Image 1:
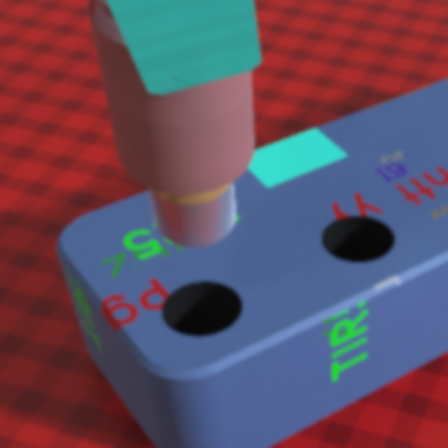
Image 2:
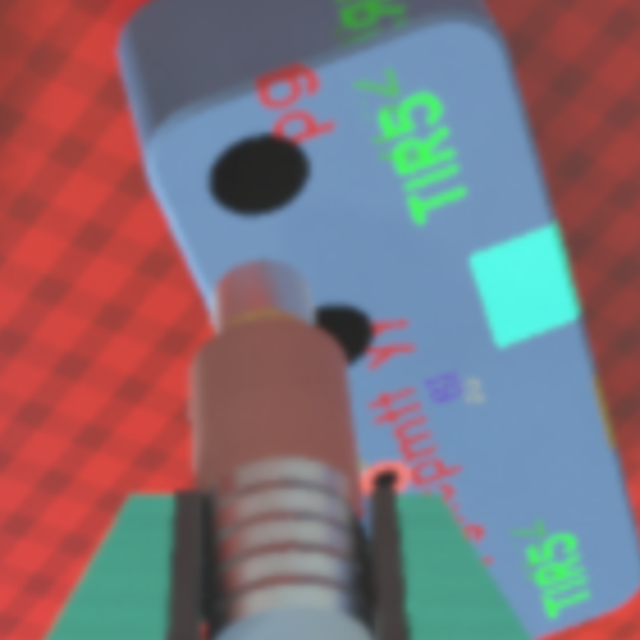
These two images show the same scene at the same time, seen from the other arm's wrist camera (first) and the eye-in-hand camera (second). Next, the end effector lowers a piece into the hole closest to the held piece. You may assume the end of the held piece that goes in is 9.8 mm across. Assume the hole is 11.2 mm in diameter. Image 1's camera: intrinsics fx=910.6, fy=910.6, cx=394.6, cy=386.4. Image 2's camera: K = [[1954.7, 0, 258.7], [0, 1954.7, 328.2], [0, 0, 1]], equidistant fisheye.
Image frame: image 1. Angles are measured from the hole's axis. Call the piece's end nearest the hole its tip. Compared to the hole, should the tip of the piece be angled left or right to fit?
Right.
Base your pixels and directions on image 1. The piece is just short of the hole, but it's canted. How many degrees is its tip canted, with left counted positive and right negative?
+2°
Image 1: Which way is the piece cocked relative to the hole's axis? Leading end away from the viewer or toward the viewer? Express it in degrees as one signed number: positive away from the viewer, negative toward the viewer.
8
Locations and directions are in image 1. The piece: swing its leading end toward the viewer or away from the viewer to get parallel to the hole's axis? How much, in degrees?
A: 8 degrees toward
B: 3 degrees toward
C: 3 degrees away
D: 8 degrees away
A
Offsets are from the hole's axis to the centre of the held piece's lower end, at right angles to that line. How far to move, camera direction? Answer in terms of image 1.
3.3 mm away from the camera.
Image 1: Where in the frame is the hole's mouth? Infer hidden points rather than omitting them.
(202, 308)
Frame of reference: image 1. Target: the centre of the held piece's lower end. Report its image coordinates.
(195, 219)
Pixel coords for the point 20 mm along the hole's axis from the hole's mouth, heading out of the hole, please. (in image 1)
(182, 189)
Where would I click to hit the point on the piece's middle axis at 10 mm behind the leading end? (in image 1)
(187, 156)
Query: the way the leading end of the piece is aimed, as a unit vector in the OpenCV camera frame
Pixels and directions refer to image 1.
[-0.09, 0.56, 0.82]
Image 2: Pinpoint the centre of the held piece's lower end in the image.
(261, 294)
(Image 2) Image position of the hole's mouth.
(259, 175)
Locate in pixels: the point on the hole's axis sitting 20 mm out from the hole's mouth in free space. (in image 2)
(299, 298)
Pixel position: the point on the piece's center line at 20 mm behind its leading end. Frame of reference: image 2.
(273, 441)
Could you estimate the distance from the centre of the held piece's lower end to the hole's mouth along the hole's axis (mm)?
17.8
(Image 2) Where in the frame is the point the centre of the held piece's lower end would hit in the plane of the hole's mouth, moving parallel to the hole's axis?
(228, 184)
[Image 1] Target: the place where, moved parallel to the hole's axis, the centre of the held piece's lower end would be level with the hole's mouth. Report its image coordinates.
(212, 323)
